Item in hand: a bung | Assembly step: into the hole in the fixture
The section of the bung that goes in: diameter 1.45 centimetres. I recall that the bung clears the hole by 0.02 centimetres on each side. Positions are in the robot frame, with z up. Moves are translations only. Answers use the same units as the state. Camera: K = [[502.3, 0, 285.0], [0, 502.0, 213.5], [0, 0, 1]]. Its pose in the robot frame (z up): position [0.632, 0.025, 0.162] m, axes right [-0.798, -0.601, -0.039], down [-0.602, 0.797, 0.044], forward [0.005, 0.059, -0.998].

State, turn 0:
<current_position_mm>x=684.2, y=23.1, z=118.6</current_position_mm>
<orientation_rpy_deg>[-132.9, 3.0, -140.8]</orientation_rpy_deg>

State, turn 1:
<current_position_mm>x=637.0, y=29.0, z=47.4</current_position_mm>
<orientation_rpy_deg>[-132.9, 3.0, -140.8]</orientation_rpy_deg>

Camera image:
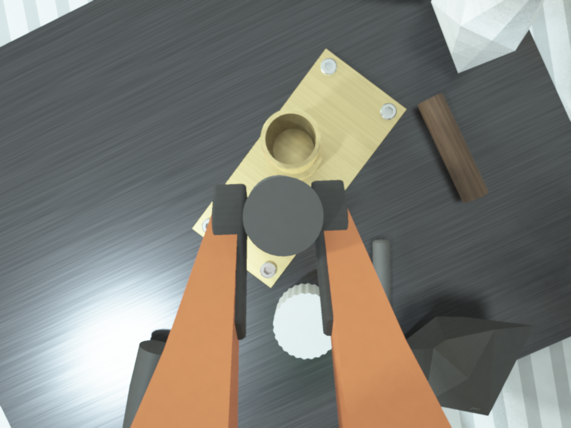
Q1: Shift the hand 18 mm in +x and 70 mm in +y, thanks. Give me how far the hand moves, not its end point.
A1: x=18.0, y=70.0, z=0.0
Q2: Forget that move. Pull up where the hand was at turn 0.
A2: x=684.2, y=23.1, z=118.6
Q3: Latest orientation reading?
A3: [-132.9, 3.0, -140.8]
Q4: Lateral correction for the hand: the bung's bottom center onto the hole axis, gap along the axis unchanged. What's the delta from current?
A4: x=7.9, y=-16.0, z=0.0
